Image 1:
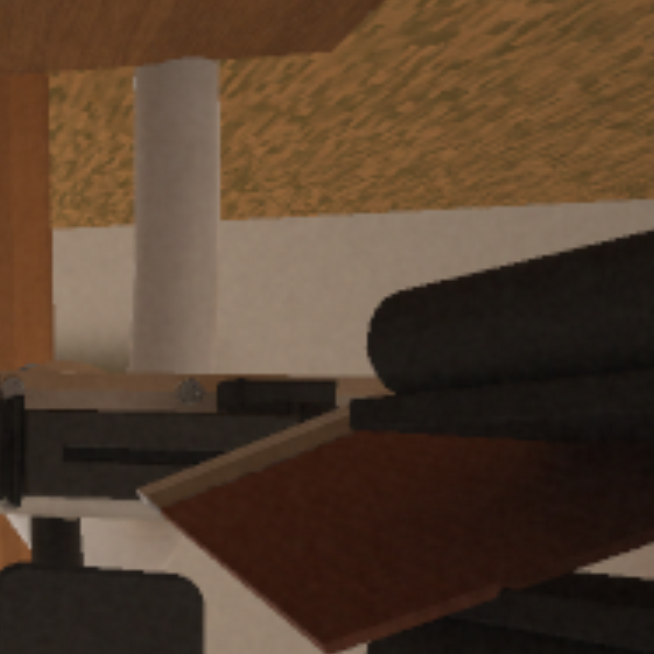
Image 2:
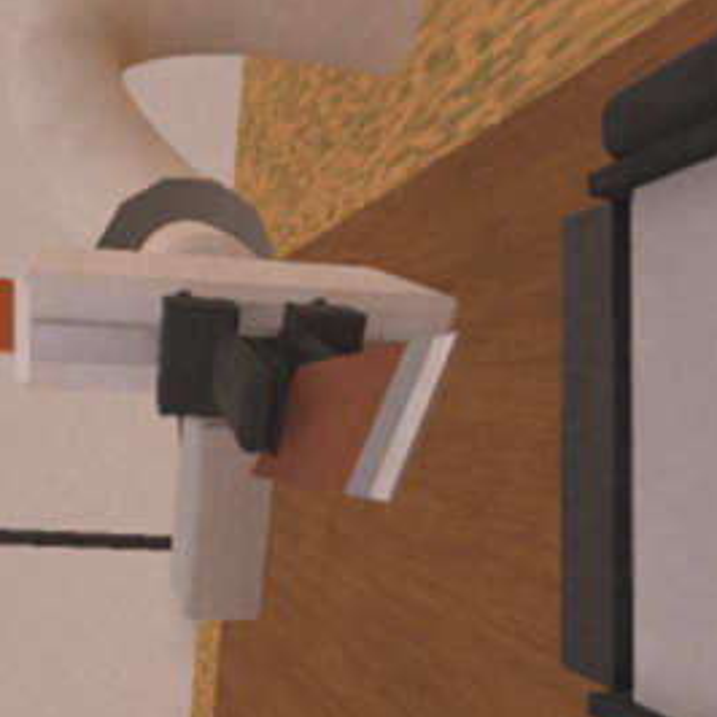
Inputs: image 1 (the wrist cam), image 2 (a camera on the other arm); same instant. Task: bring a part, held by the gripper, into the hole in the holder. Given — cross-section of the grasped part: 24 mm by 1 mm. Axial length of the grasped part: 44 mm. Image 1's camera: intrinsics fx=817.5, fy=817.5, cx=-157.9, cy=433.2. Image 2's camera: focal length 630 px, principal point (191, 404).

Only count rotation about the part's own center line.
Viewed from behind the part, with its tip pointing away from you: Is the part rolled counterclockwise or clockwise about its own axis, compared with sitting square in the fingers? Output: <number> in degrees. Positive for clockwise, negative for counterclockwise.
-25
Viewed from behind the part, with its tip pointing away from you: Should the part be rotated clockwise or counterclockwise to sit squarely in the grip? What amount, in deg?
25° clockwise
